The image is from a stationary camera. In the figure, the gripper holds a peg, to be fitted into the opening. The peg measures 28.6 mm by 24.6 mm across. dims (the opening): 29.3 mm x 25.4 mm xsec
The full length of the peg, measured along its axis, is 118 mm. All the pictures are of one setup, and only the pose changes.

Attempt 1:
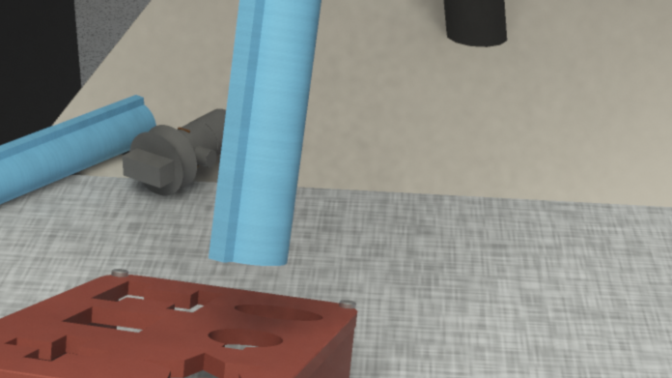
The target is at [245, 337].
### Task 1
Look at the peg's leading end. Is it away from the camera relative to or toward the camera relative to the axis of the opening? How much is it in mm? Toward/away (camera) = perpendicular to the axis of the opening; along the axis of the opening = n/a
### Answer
Toward, 11 mm

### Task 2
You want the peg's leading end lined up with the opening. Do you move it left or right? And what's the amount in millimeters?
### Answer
Right, 1 mm

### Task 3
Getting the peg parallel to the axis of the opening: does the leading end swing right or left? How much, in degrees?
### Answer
Right, 2.1°

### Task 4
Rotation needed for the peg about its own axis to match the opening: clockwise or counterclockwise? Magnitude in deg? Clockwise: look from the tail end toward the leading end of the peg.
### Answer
Counterclockwise, 25.3°
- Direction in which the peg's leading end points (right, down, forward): [-0.15, 0.98, 0.16]

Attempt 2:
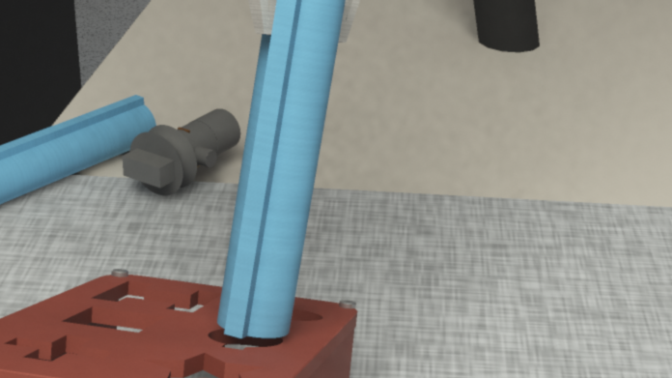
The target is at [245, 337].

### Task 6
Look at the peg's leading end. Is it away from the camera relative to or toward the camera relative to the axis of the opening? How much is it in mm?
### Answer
Away, 2 mm

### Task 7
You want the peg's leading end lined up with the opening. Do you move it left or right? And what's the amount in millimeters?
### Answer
Left, 2 mm

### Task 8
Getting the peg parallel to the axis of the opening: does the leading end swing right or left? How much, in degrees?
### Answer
Right, 3.9°

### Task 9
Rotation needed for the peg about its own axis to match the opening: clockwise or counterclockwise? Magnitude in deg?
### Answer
Counterclockwise, 8.5°
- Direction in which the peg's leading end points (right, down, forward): [-0.19, 0.96, 0.22]

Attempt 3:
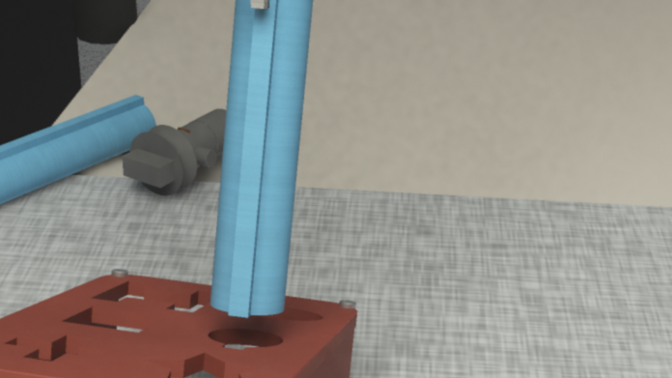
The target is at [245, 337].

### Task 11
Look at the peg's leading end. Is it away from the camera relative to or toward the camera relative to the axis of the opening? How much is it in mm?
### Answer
Toward, 3 mm

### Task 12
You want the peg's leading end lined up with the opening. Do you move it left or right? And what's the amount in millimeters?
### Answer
0 mm

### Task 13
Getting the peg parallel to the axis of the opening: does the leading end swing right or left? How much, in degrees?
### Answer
0.0°

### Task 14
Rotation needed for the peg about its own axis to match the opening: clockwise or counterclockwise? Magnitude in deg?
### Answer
Clockwise, 5.2°
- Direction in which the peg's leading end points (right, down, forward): [-0.11, 0.98, 0.18]

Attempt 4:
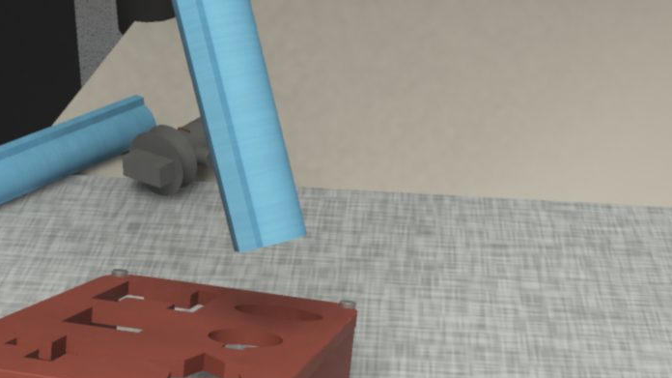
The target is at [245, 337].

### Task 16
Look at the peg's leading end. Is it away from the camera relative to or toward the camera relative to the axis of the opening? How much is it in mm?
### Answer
Toward, 4 mm

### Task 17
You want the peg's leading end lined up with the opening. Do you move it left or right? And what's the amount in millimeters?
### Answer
Left, 6 mm

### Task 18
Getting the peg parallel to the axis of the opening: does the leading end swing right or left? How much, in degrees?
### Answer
Left, 19.0°

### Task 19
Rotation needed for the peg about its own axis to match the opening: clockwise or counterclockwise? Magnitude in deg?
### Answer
Counterclockwise, 11.7°
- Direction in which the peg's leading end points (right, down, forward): [0.23, 0.97, 0.11]

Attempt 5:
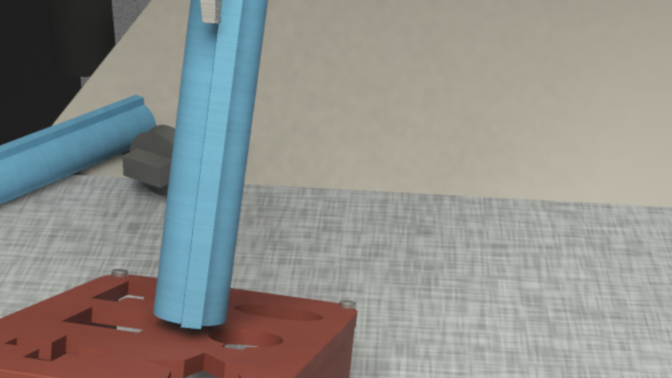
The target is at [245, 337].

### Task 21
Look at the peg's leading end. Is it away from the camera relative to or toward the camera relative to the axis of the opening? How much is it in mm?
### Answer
Away, 5 mm

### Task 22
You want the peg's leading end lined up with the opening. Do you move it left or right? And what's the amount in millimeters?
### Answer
Right, 19 mm

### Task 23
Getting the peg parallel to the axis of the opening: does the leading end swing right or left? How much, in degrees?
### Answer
Right, 2.4°

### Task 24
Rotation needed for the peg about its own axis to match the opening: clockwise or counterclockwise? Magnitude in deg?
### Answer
Clockwise, 19.3°
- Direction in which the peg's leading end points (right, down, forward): [-0.16, 0.97, 0.18]

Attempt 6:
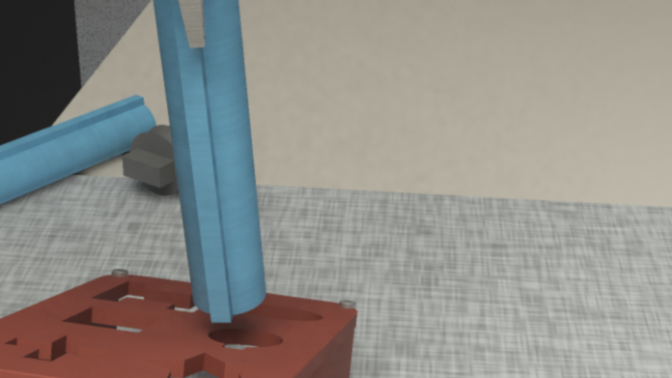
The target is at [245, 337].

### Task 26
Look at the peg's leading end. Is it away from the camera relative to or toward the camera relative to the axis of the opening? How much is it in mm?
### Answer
Away, 1 mm

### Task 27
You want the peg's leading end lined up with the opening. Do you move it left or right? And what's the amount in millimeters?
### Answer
Right, 7 mm

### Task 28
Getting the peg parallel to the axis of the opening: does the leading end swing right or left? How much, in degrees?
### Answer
Left, 9.3°

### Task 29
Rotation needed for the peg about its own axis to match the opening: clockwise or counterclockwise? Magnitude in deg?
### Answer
Clockwise, 6.6°
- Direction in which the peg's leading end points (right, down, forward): [0.01, 0.84, 0.54]

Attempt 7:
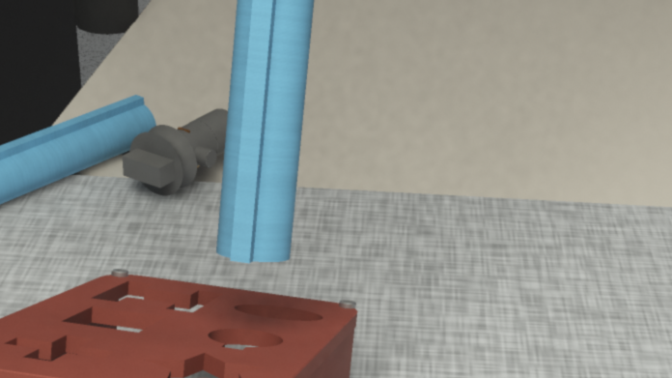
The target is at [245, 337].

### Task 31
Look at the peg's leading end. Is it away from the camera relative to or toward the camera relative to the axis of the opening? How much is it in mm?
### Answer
0 mm

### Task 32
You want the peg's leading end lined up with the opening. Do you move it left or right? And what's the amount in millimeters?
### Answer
0 mm

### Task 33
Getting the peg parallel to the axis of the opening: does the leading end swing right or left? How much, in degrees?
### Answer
0.0°

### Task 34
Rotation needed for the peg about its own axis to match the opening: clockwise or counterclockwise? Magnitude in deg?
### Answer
0.0°
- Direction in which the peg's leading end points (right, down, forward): [-0.11, 0.98, 0.18]

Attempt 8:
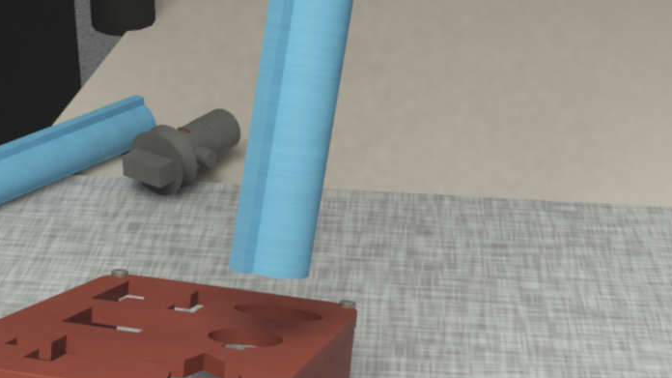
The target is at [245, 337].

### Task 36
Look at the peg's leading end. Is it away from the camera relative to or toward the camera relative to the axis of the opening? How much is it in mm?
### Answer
Toward, 8 mm

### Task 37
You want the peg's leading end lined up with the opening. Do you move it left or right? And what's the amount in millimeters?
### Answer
Left, 7 mm

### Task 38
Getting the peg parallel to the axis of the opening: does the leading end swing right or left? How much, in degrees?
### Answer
Right, 3.6°

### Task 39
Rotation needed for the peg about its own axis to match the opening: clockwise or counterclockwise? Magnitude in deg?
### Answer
Counterclockwise, 31.2°
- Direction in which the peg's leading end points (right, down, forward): [-0.18, 0.97, 0.18]
